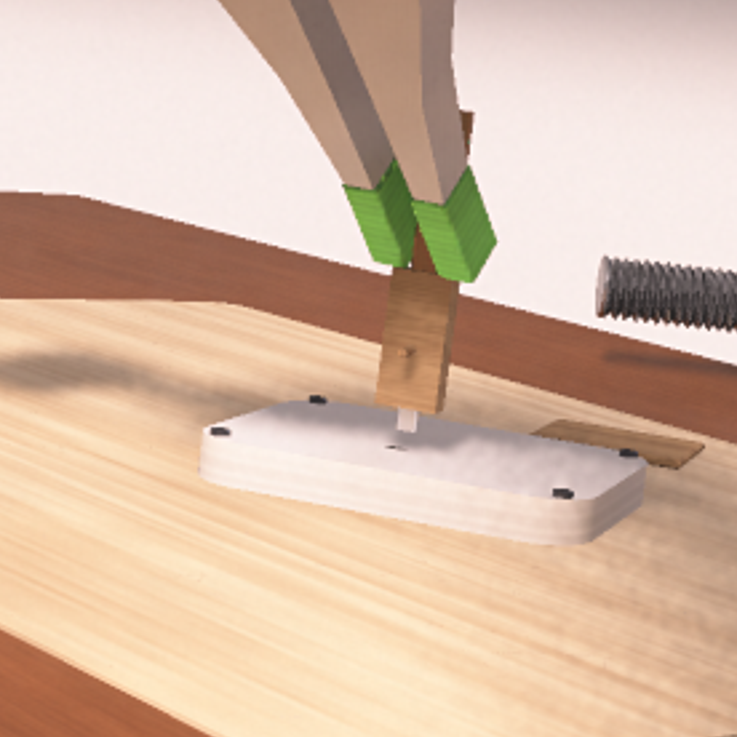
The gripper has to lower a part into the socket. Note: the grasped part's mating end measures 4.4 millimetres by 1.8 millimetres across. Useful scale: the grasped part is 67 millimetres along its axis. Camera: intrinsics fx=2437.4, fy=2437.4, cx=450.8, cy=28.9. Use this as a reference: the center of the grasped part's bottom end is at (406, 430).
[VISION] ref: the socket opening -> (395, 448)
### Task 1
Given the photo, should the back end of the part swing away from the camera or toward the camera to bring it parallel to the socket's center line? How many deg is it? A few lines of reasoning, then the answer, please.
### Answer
If it were straight, the part would be seen about 80° from end-on
It's seen about 80° from end-on
Its back end leans 80 - 80 = 0°
So: 0°
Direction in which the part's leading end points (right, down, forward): [-0.13, 0.99, 0.00]
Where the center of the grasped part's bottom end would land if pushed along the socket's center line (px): (403, 451)
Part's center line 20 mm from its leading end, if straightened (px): (417, 334)
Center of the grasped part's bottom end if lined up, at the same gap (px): (398, 426)
